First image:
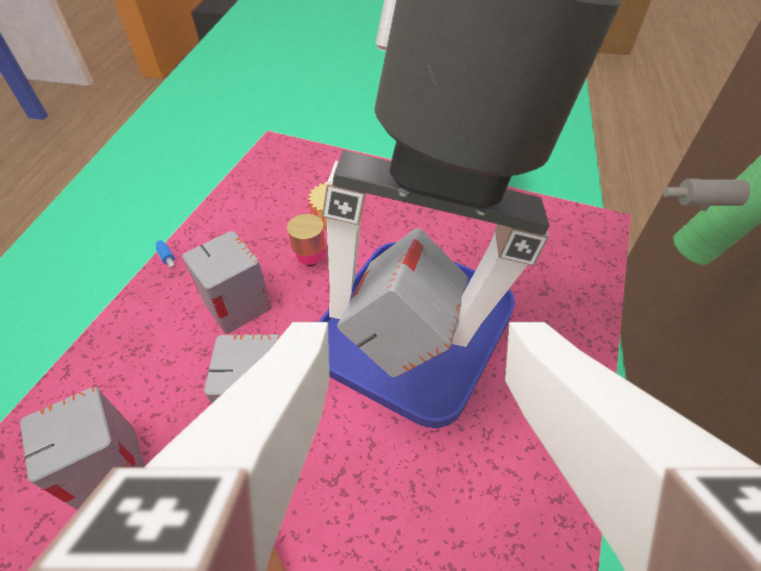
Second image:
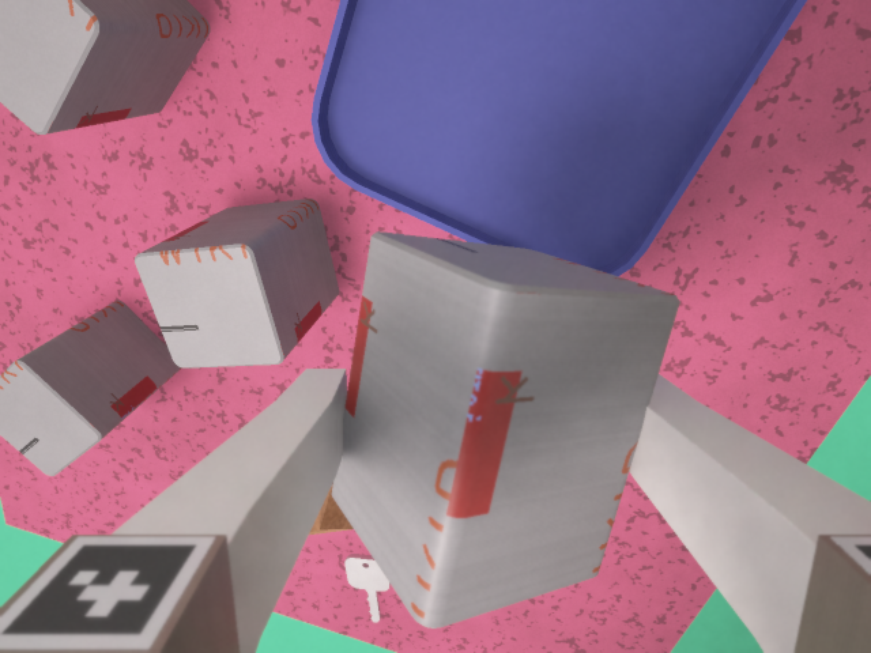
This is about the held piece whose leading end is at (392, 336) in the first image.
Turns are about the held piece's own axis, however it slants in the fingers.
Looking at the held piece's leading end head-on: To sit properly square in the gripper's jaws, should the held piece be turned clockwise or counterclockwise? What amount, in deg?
31 deg counterclockwise
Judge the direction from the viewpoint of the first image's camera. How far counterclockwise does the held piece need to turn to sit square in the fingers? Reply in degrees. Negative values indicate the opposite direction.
31
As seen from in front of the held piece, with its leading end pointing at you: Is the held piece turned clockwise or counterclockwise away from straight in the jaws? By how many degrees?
31 deg clockwise
